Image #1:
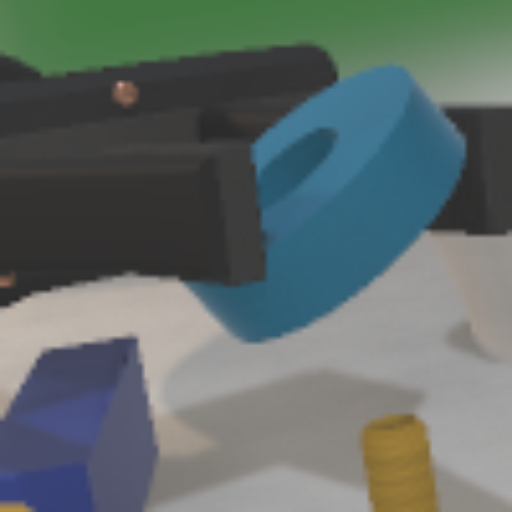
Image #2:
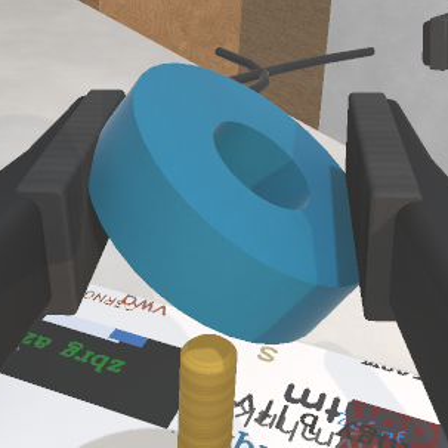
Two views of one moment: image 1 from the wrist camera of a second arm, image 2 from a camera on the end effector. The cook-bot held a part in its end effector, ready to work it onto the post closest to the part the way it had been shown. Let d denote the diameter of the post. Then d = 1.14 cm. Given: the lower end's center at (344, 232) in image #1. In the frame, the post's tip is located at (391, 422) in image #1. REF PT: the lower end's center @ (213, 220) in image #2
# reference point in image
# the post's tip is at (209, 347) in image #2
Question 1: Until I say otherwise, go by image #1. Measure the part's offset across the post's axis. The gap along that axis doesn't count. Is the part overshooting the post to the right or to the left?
left

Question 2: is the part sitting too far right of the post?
no

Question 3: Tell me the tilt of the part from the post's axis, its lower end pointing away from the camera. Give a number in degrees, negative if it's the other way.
14

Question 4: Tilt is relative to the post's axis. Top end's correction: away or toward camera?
away

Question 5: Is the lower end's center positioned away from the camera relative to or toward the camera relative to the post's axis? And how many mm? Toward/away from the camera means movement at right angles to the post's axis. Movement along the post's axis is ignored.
Away, 5 mm

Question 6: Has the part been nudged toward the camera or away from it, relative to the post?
Away from it

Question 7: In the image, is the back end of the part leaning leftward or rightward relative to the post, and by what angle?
Leftward, 30°
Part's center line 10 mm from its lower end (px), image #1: (306, 189)
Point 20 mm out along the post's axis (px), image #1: (374, 306)
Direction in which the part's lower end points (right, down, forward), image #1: [0.60, 0.63, 0.49]
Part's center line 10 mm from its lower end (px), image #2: (246, 182)
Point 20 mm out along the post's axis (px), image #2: (213, 261)
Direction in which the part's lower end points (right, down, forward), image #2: [-0.59, 0.72, 0.36]
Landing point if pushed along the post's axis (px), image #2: (206, 368)
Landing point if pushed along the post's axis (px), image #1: (372, 417)
